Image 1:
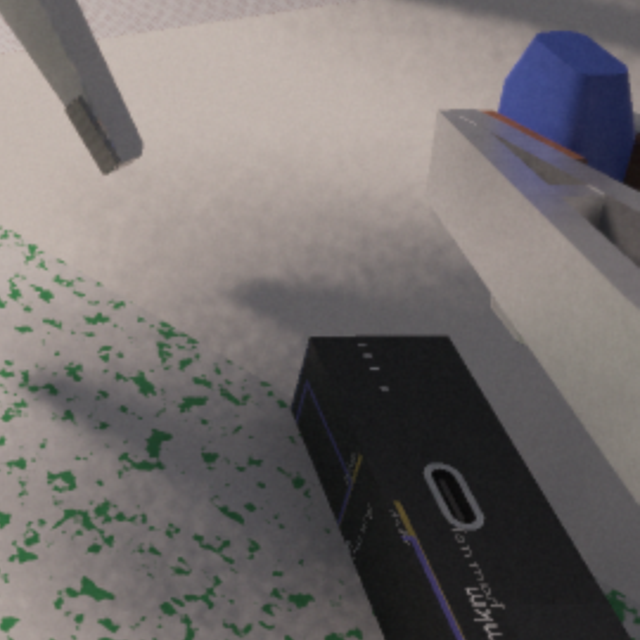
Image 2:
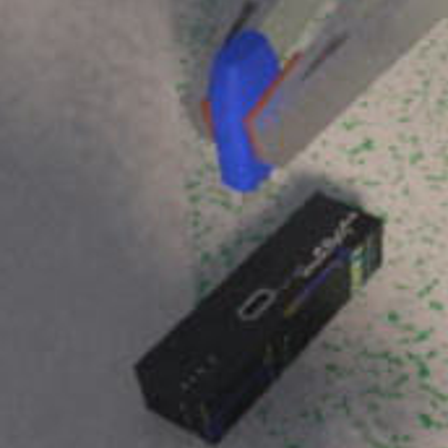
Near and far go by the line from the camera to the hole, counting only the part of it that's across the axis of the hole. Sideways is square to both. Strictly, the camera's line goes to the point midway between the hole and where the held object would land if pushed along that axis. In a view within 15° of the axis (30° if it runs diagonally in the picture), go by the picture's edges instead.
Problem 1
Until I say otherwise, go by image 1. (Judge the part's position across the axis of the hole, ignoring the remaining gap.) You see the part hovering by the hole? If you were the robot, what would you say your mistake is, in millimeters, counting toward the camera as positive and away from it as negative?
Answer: +3 mm
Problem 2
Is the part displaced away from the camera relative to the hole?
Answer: No
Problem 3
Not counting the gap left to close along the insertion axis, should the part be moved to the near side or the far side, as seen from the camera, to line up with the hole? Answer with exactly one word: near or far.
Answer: far
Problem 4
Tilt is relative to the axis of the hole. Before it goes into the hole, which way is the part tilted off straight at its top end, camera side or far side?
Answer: Far side
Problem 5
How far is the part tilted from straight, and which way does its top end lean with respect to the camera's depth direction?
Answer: 2 degrees, top end away from the camera
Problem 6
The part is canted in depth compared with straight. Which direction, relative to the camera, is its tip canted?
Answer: Toward the camera
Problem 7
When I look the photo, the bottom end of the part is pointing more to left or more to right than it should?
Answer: right
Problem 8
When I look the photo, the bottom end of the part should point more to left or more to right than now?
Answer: left
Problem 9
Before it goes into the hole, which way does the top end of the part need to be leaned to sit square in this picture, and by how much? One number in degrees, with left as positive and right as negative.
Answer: -5°
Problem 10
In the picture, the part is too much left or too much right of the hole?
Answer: Too much left
